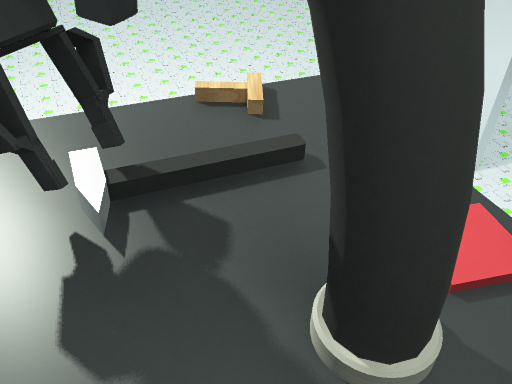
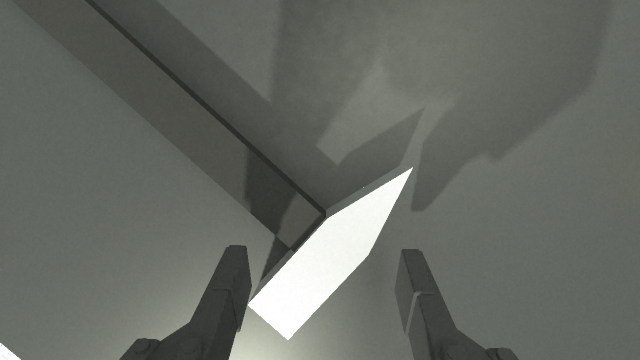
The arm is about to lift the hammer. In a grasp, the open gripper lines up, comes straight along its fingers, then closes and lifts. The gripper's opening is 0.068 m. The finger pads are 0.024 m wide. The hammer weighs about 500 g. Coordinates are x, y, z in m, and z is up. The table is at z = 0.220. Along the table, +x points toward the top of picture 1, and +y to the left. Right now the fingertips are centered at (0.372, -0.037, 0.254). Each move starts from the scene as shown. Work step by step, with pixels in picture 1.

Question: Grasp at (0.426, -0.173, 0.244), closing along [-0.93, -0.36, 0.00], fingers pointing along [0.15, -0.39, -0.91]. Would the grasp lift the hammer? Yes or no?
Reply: Open fingertips: (226, 130) and (248, 164)
Their height above the table: 0.024 m
Way in: clear.
The fingers overlap it by 0.001 m from their tips.
They meet a corner or a slope.
That's too steep for friction to hold.
Answer: No

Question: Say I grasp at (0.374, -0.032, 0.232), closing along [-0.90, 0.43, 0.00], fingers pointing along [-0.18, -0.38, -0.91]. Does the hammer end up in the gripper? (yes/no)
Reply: Open fingertips: (60, 203) and (109, 165)
Their height above the table: 0.012 m
Way in: a finger hits the hammer at (92, 148).
Answer: no
